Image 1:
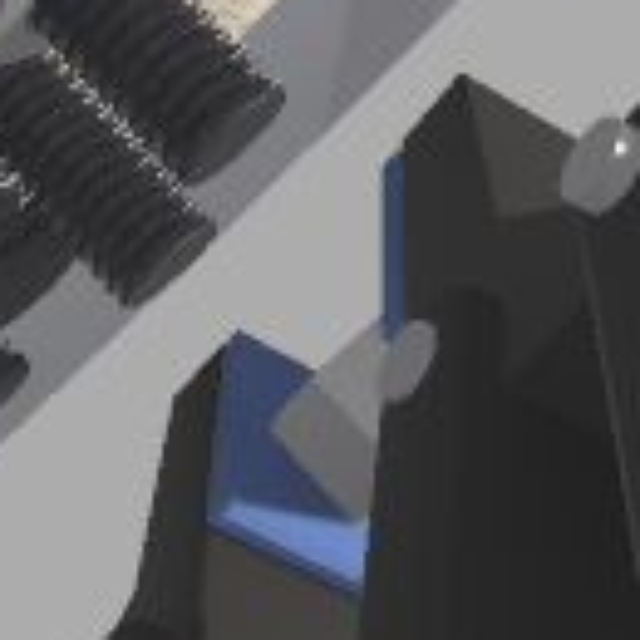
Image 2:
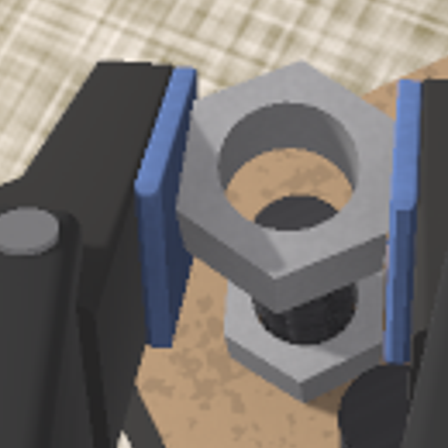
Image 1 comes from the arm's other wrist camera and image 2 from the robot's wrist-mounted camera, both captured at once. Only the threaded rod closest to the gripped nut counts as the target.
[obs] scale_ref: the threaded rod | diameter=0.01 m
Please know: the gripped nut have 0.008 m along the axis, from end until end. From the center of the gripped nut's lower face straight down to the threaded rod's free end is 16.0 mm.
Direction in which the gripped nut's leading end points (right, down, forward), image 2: [-0.09, 0.55, 0.83]
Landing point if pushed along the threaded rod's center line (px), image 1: (206, 154)

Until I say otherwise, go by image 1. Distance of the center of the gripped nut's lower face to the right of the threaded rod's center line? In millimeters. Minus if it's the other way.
-2

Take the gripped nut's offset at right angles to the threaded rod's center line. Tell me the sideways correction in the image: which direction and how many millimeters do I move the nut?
Right, 2 mm
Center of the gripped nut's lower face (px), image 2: (289, 208)
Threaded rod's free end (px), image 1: (235, 141)
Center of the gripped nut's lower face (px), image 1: (376, 331)
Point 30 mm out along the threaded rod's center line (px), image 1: (555, 466)
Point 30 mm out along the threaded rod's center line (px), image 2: (282, 90)
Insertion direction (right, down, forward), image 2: [-0.06, 0.55, 0.83]
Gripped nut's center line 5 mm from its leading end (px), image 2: (289, 184)

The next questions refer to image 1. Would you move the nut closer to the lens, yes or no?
No

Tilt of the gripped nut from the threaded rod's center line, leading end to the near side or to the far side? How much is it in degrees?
Near side, 1°
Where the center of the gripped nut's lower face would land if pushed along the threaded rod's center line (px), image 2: (297, 276)

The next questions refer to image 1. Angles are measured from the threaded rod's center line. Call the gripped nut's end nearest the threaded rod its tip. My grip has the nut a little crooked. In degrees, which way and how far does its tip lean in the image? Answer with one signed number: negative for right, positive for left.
-2°

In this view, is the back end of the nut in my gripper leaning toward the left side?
Yes
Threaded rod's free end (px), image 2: (298, 240)
